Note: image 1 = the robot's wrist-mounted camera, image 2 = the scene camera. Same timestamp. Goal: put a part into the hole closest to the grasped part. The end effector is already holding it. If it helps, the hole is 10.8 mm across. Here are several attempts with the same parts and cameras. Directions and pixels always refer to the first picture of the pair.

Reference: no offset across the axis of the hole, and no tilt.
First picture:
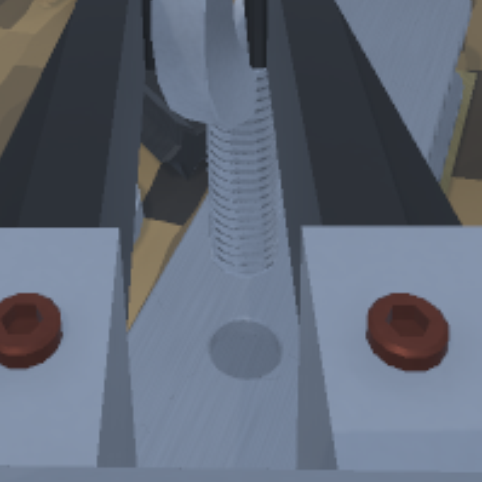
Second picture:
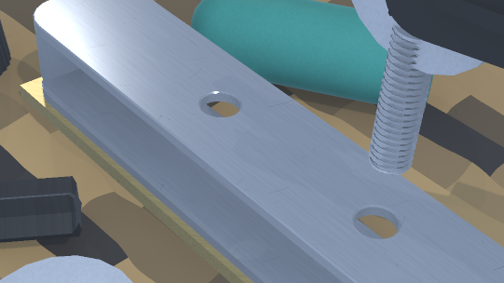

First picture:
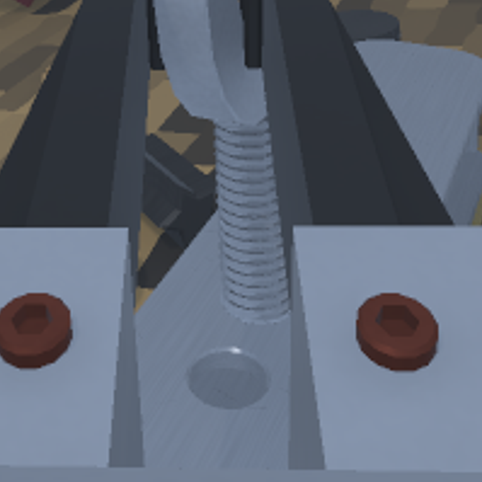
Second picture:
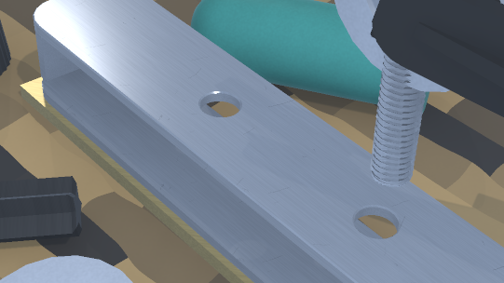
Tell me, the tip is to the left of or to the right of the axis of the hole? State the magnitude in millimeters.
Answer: 4 mm right

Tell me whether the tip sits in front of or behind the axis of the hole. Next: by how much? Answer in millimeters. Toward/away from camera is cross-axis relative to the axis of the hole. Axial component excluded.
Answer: 0 mm

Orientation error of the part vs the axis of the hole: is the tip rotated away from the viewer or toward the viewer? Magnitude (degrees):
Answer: 3 deg toward

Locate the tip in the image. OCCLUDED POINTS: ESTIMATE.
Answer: (258, 303)

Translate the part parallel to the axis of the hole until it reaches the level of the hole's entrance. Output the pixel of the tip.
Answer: (259, 378)

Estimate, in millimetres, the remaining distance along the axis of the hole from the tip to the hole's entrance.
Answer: 12 mm

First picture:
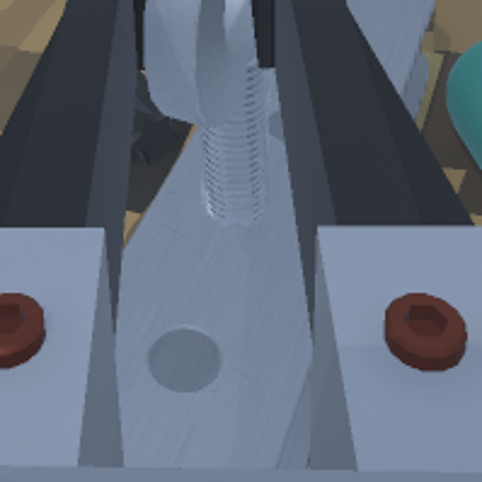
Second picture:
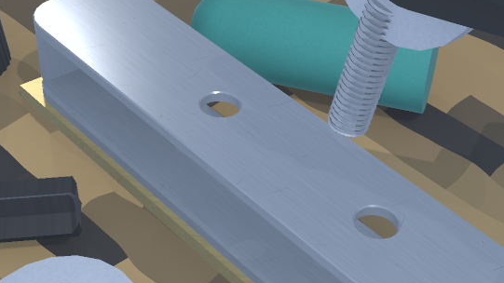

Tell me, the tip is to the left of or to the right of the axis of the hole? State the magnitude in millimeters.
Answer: 8 mm right

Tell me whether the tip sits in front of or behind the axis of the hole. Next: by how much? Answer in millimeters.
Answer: 13 mm behind

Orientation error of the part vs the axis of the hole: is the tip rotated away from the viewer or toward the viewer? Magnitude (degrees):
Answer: 8 deg away

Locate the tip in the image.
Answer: (234, 201)

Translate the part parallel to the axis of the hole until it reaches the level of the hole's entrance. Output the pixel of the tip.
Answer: (235, 285)

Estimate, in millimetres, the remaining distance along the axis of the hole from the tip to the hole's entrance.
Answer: 18 mm

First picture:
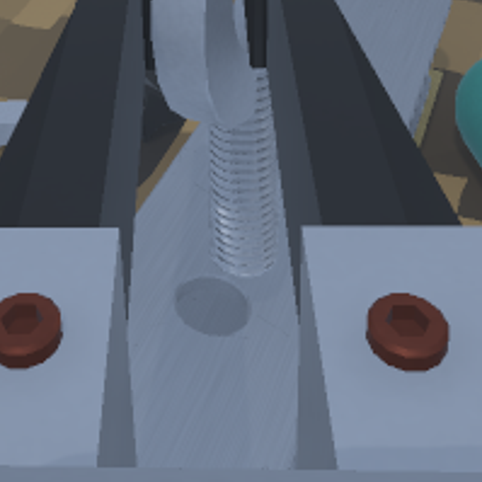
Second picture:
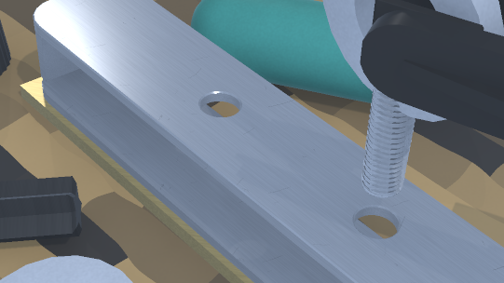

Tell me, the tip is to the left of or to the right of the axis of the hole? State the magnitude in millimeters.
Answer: 3 mm right

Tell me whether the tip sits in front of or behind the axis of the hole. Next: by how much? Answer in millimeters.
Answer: 2 mm behind

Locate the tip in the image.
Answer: (244, 253)

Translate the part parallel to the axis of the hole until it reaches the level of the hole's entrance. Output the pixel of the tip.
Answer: (236, 298)

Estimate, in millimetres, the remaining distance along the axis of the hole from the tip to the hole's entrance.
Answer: 9 mm

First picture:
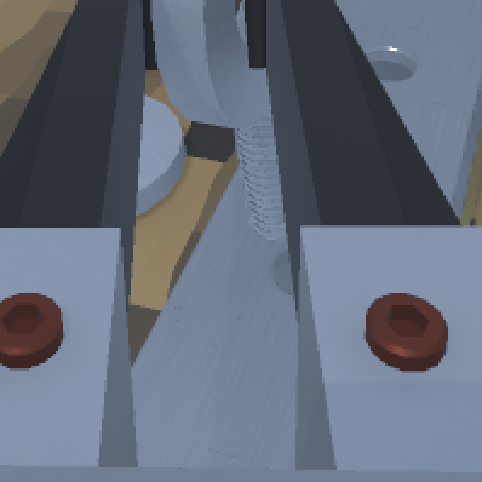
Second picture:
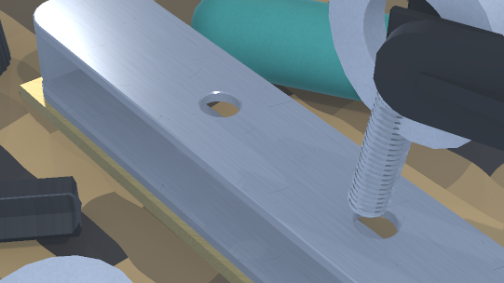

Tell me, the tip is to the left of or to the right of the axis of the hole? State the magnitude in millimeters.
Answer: 4 mm left

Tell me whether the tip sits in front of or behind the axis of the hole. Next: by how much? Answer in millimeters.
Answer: 2 mm behind

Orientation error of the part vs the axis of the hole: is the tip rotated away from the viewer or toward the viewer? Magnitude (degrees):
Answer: 7 deg away

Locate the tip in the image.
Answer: (281, 216)

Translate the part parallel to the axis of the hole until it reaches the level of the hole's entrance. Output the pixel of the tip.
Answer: (280, 259)

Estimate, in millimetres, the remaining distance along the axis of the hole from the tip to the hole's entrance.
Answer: 9 mm
